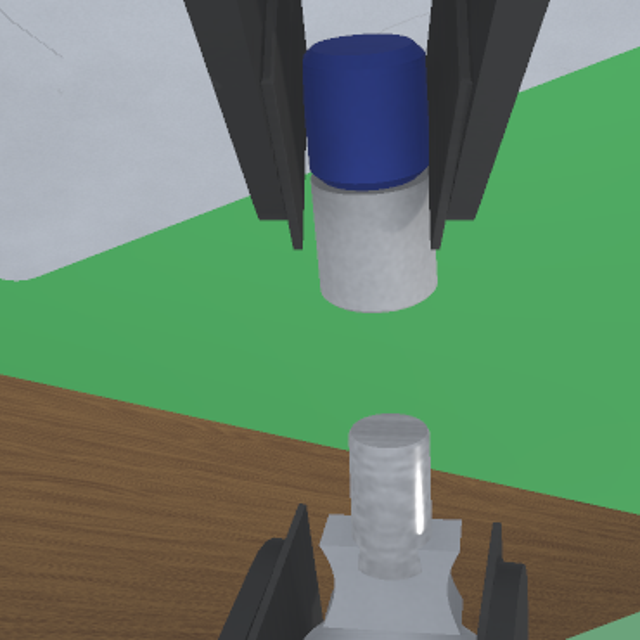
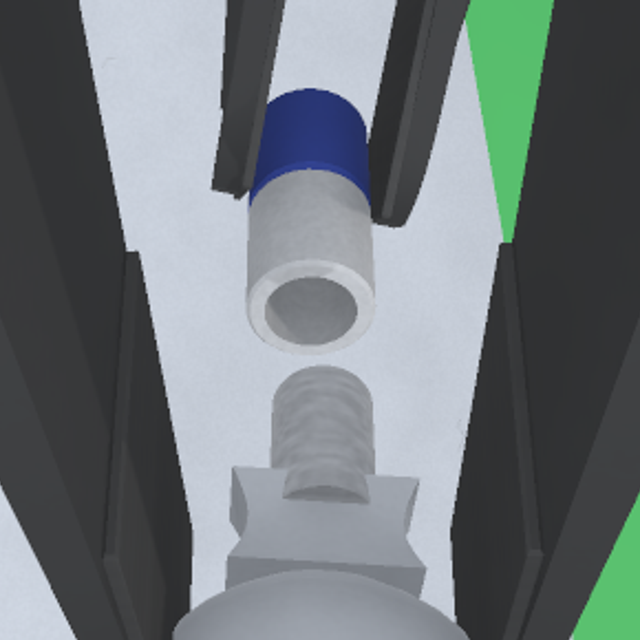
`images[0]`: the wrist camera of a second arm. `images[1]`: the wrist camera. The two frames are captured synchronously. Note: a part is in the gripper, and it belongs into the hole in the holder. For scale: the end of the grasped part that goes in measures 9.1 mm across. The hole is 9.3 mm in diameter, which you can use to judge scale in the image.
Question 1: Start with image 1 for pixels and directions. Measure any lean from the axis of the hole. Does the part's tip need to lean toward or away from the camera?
It needs to lean toward the camera.
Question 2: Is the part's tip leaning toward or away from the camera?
It's leaning away from the camera.
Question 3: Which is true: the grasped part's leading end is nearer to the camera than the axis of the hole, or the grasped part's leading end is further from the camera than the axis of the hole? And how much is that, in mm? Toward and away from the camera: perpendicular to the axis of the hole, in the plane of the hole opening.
nearer, 4 mm
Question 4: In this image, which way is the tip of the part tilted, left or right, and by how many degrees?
Right, 2.5 degrees
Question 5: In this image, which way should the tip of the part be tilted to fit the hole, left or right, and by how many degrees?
Left, 2.5 degrees
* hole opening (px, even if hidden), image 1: (379, 287)
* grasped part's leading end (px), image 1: (389, 430)
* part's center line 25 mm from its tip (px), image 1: (394, 632)
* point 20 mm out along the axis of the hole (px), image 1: (390, 443)
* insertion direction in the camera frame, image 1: [-0.07, -0.95, -0.29]
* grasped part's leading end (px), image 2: (322, 403)
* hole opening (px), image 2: (310, 312)
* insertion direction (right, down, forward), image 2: [0.01, -0.85, 0.52]
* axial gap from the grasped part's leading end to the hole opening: 16 mm
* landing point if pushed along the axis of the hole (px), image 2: (320, 281)
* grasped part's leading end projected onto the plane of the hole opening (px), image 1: (379, 304)
